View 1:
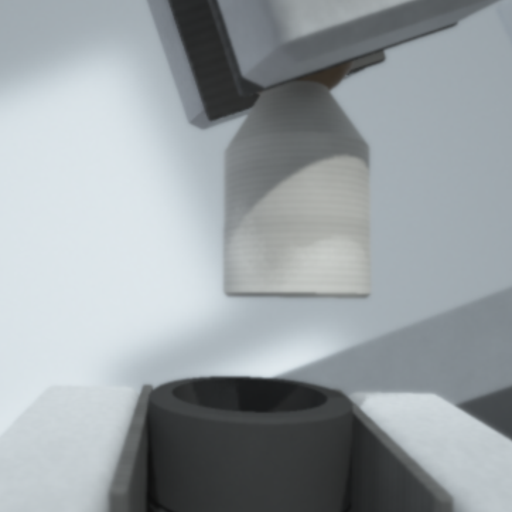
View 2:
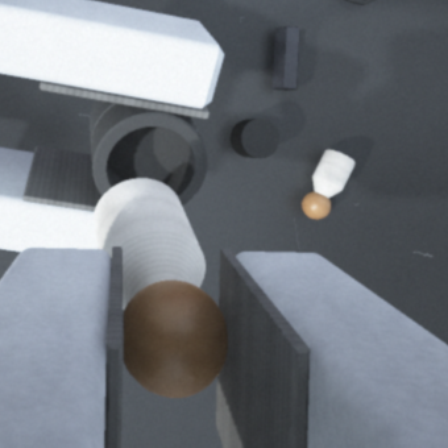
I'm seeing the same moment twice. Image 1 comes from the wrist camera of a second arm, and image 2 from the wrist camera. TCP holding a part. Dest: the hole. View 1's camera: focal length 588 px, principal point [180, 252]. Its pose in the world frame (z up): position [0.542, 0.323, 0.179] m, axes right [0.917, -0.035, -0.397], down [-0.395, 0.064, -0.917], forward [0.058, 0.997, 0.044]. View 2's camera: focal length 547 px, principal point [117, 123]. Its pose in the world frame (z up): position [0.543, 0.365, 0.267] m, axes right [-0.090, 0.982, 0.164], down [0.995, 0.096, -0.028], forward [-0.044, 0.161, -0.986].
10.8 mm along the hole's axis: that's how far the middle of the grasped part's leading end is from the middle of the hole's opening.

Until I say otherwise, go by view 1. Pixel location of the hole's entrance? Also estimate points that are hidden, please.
[248, 393]

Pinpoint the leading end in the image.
[295, 297]

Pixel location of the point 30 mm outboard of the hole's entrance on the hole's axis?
[253, 123]

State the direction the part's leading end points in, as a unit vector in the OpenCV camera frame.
[-0.01, 1.00, -0.07]

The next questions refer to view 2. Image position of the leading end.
[137, 216]

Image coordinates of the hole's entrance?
[150, 167]

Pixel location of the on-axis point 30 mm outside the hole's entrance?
[178, 266]

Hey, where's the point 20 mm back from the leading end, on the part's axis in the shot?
[160, 293]

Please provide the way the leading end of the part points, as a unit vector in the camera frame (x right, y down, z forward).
[-0.12, -0.38, 0.92]

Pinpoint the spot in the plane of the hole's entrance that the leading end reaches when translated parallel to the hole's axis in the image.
[131, 186]

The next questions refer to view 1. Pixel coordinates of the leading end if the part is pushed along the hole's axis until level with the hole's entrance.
[293, 400]

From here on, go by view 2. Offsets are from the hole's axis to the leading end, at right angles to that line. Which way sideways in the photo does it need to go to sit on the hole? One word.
right

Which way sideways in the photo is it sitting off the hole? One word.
left

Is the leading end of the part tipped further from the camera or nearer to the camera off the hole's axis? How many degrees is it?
0.7 degrees nearer

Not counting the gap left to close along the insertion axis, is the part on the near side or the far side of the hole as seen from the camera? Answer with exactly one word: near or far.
far

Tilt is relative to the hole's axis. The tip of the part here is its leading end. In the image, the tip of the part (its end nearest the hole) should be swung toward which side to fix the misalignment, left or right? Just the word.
right

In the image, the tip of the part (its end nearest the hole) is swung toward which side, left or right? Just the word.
left

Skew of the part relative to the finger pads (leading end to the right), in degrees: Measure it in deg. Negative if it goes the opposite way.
-7.7

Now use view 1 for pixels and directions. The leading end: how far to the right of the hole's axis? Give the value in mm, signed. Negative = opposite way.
4.8

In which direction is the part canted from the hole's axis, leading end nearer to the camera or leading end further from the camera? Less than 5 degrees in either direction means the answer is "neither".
neither
